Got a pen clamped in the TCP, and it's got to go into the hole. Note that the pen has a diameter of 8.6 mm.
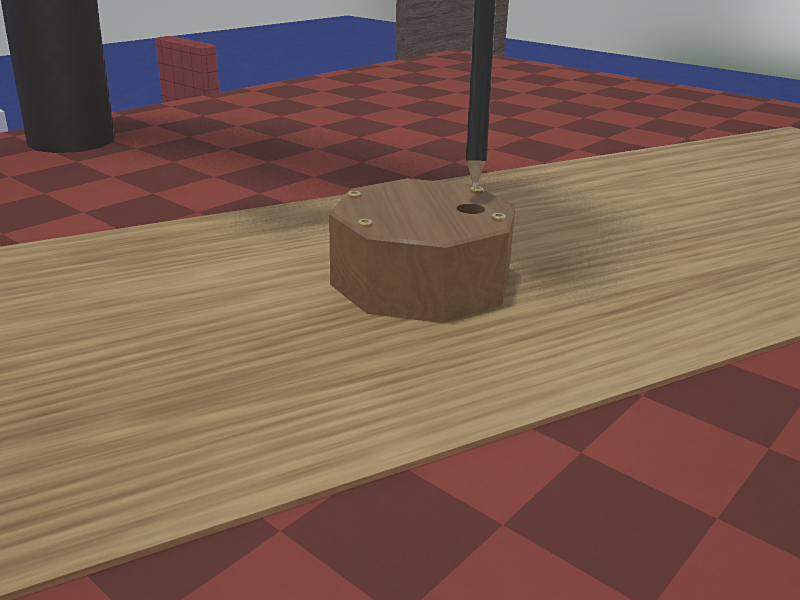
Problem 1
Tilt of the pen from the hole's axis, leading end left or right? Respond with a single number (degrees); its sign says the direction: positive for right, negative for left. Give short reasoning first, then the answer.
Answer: Leading end at (474, 189)
50 mm back along its center line: (481, 63)
If it were straight, that would be at (483, 63)
The difference has a component of 1.9 px left
At about 2.58 px/mm, that's 1.9 / 2.58 = 0.7 mm
Its rear end leans asin(0.7 / 50) = 1° that way, so its leading end points right
Answer: 1

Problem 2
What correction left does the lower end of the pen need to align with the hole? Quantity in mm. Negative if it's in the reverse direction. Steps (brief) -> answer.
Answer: Leading end at (474, 189), hole at (470, 208)
Gap along the axis ≈ 6.3 mm
Pushed straight in, it lands at (473, 204)
Its miss has a component of 2.5 px right
Scale that way ≈ 2.46 px/mm
Offset = 2.5 / 2.46 = 1.0 mm
Answer: 1.0

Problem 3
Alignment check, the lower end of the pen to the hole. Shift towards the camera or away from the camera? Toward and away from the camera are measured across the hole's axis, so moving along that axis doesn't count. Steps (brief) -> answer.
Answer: Leading end at (474, 189), hole at (470, 208)
Gap along the axis ≈ 6.3 mm
Pushed straight in, it lands at (473, 204)
Its miss has a component of 4.5 px away from the camera
Scale that way ≈ 0.84 px/mm
Offset = 4.5 / 0.84 = 5.4 mm
Answer: Towards

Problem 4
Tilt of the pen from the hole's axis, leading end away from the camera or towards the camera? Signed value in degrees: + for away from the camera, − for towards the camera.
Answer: -20

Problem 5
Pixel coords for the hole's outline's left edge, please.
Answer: (456, 207)

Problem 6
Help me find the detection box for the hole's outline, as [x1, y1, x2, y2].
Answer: [456, 203, 485, 213]

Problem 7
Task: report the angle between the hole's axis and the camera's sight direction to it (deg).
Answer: 70°

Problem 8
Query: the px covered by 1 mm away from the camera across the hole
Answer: 0.9

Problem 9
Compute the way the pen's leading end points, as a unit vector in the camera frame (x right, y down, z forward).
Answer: [-0.04, 0.99, 0.12]

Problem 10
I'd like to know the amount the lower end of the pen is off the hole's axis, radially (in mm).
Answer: 5.4 mm
